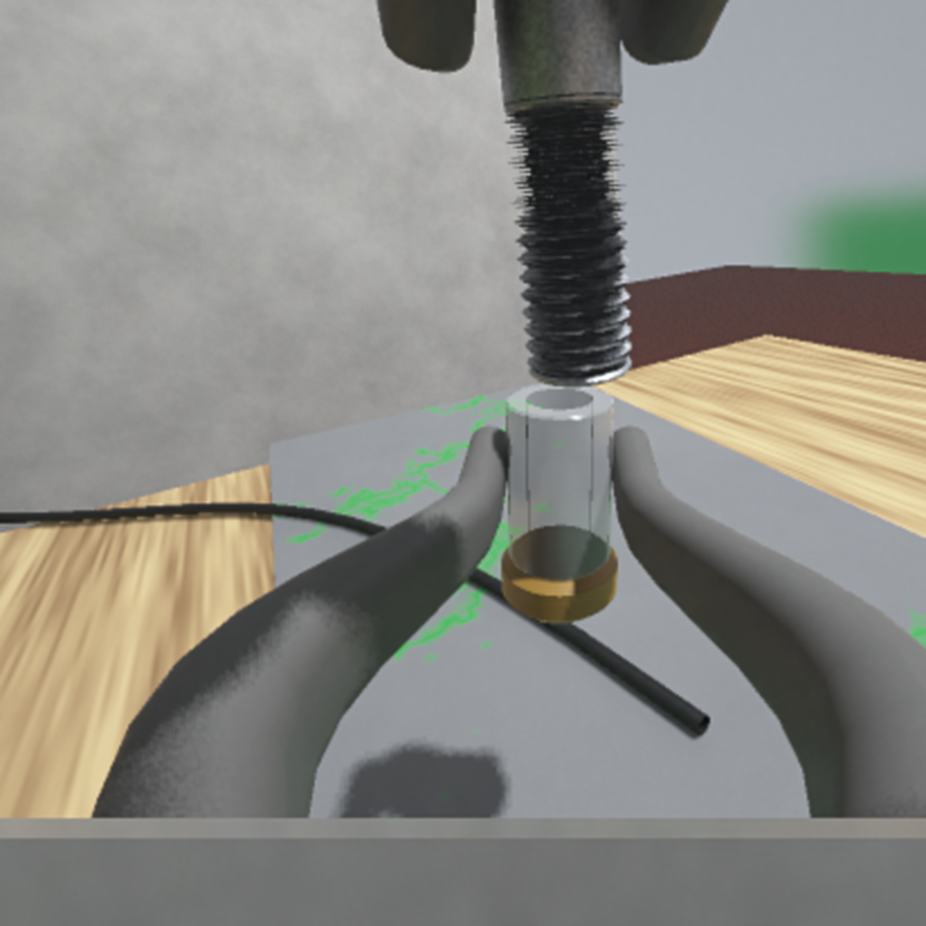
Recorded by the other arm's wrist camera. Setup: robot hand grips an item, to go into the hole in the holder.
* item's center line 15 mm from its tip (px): (569,205)
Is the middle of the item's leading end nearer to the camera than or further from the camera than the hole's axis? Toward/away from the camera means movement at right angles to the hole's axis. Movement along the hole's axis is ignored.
nearer
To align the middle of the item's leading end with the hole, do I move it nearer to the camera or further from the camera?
further
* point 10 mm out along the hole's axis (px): (559,338)
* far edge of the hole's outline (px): (560,388)
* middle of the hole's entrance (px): (559,398)
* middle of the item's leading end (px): (580,370)
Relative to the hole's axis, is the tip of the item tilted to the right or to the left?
right
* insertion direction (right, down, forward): [0.00, 0.95, 0.30]
